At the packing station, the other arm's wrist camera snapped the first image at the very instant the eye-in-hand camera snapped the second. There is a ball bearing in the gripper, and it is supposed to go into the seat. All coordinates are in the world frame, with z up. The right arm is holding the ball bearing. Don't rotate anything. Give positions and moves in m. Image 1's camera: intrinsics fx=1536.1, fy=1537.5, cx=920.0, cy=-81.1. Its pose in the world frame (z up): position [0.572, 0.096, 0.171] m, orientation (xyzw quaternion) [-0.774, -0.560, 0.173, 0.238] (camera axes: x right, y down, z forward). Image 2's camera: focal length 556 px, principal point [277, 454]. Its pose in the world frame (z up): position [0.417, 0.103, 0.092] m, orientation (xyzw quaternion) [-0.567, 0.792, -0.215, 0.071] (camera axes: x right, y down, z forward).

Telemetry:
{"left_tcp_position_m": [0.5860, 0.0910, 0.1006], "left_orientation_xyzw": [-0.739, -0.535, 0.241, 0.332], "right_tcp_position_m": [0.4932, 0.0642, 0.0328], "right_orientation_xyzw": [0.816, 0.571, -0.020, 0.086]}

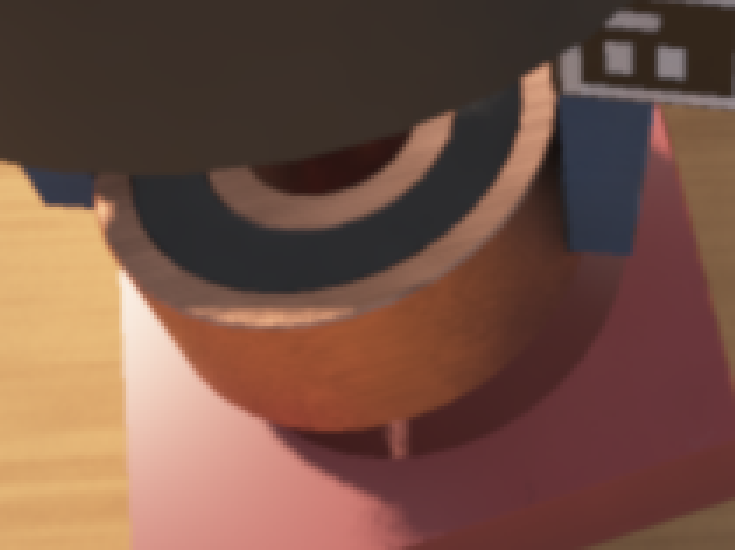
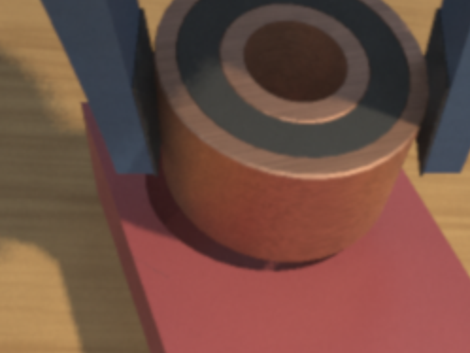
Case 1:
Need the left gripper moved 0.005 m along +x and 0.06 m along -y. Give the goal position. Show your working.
Now at [0.5860, 0.0910, 0.1006]
Move by [0.0050, -0.0600, 0.0000]
x: 0.5860 + 0.0050 = 0.5910
y: 0.0910 - 0.0600 = 0.0310
z: 0.1006 + 0.0000 = 0.1006
Final answer: [0.5910, 0.0310, 0.1006]
